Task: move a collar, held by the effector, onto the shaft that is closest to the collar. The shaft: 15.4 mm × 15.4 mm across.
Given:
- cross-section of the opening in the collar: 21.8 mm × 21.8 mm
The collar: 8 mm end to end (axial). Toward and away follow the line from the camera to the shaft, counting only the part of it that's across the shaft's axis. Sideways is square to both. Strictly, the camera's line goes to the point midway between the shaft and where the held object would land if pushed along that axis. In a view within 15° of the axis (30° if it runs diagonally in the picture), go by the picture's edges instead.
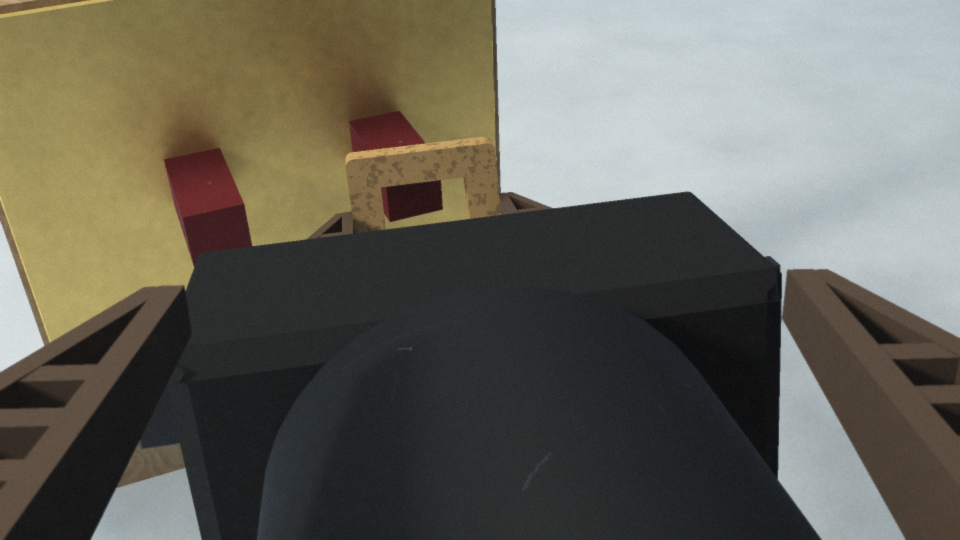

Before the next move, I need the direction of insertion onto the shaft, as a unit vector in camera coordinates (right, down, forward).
[-0.38, -0.51, 0.77]
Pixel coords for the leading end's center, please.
[425, 213]
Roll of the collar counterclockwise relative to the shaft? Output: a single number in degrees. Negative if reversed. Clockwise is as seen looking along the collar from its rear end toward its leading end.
0
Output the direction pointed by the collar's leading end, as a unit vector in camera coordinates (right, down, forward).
[-0.13, -0.35, 0.93]
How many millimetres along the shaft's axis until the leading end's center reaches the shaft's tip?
9 mm
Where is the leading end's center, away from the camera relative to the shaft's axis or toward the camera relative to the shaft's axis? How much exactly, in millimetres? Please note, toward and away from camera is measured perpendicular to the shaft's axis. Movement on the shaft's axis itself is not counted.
away, 2 mm
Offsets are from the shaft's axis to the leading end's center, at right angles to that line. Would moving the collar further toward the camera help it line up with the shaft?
Yes
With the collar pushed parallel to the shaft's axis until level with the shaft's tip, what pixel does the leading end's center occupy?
[415, 198]
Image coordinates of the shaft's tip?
[414, 191]
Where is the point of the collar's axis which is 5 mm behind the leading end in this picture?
[427, 219]
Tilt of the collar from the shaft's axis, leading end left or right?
right
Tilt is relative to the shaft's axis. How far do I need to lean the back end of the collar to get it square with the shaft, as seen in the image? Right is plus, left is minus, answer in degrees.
6°
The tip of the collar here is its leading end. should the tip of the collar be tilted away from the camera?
no
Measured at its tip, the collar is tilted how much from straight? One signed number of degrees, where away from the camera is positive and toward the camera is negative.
+18°
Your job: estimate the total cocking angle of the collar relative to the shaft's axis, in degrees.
19°
